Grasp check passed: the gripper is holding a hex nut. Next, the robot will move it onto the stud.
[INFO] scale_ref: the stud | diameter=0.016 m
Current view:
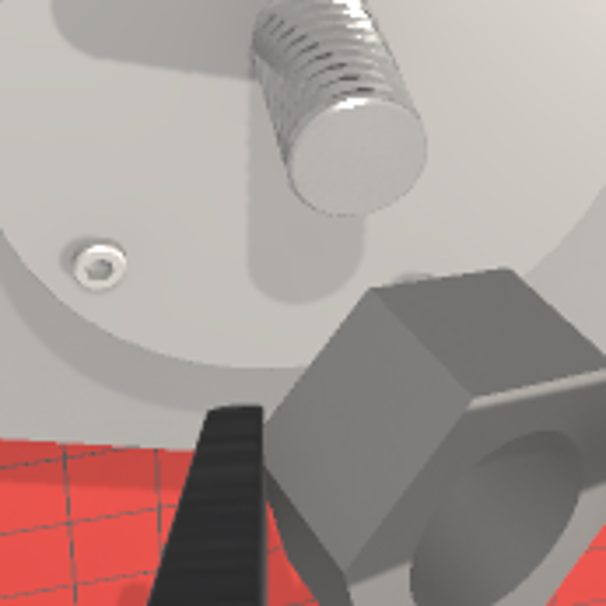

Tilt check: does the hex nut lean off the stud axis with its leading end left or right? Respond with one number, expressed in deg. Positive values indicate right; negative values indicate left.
-20

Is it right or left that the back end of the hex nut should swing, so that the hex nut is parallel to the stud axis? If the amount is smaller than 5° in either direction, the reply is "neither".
Left
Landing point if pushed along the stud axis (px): (315, 153)
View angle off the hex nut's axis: 56°

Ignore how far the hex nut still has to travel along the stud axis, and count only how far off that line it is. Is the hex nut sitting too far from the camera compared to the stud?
No

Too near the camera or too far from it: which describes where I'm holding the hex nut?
Too near the camera.
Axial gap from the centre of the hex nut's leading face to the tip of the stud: 35 mm
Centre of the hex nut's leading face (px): (397, 409)
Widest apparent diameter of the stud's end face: 136 px
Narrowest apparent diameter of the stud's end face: 107 px
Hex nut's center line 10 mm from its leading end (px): (470, 492)
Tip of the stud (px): (359, 161)
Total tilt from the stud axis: 21°
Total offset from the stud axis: 5 mm
